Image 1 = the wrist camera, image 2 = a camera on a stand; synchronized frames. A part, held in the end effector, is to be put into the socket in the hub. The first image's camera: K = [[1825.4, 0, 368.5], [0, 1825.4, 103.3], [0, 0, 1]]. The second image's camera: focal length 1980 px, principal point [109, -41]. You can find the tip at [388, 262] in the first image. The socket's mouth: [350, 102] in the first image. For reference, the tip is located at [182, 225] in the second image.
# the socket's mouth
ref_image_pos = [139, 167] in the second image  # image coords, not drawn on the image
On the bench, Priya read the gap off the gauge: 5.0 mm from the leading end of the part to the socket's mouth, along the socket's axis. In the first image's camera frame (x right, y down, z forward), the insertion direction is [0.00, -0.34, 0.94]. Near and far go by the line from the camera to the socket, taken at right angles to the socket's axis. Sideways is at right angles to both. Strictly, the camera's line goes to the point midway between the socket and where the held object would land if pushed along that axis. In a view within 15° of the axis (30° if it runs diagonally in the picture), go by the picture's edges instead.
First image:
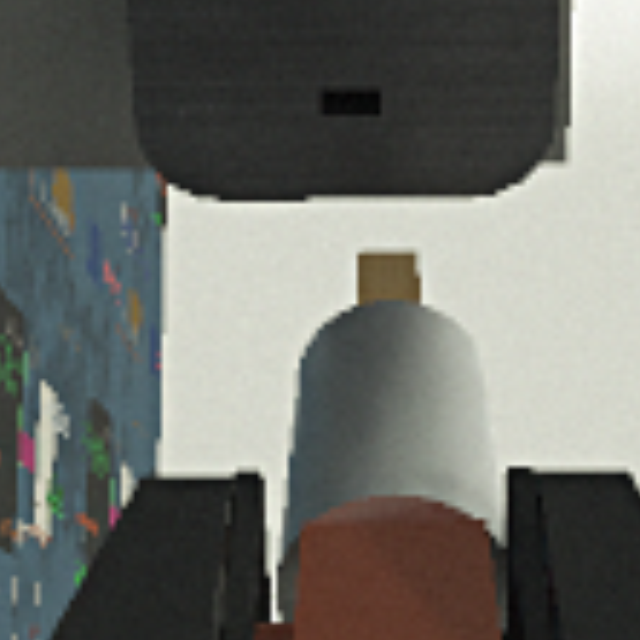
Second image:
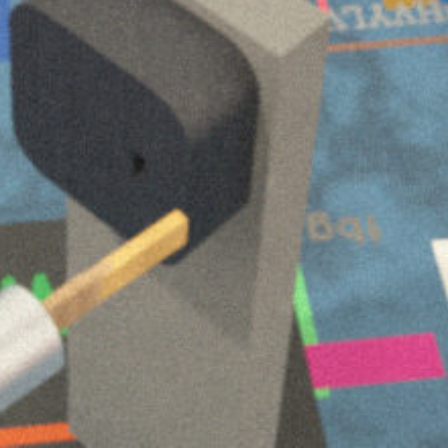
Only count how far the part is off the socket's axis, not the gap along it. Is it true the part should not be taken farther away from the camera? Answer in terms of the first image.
Yes
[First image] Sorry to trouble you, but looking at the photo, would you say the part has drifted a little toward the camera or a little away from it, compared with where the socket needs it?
away
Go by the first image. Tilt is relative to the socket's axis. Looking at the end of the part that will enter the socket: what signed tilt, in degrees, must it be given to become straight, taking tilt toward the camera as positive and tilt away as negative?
6°
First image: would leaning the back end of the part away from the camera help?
yes
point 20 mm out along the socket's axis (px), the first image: [347, 196]
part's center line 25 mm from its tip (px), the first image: [390, 381]
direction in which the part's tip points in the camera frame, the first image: [0.00, -0.25, 0.97]
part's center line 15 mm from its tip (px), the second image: [93, 286]
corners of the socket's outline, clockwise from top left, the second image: [133, 150], [145, 159], [144, 183], [132, 174]
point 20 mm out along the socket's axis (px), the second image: [33, 252]
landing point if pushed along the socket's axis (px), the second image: [207, 204]
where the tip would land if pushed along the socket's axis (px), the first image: [387, 237]
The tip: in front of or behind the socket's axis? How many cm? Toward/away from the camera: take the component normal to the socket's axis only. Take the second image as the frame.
0.8 cm in front
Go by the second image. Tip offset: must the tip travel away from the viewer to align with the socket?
yes
